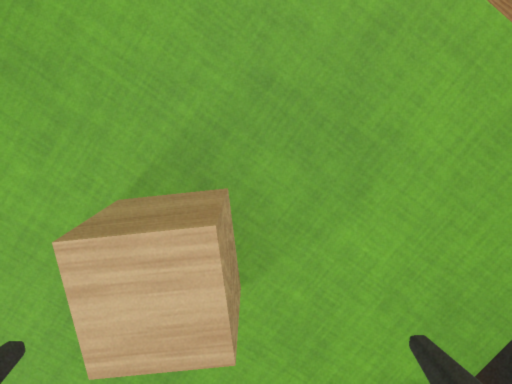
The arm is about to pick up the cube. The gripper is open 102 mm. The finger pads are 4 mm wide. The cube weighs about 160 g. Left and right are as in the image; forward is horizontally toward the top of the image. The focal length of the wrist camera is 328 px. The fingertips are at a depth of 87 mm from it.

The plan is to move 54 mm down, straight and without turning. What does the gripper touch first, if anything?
The cube

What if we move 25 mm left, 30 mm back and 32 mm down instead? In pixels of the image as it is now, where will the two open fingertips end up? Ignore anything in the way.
[28, 355] and [296, 351]

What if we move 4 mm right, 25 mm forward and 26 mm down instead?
[78, 225] and [391, 221]

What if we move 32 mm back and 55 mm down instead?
[118, 323] and [345, 320]
